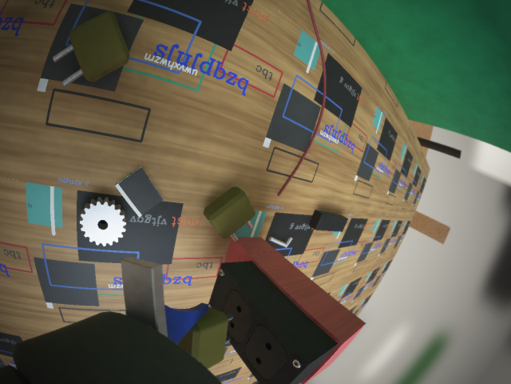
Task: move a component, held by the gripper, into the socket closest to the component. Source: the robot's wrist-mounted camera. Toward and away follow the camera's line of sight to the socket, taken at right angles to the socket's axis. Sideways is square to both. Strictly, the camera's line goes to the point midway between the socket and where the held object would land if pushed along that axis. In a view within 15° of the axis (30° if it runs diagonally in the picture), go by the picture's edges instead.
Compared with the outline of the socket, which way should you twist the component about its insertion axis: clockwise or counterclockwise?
Twist it clockwise.
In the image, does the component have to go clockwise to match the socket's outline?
Yes.
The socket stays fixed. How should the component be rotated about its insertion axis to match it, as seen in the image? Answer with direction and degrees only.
clockwise 23 degrees
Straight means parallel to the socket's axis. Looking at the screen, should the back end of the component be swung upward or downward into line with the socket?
upward
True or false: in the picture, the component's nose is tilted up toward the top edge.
True
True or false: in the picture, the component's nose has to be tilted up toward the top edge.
False
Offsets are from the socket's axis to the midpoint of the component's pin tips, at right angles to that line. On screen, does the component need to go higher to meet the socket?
Yes
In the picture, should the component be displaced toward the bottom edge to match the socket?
No
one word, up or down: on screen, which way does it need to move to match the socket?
up
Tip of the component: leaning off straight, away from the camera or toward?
Away
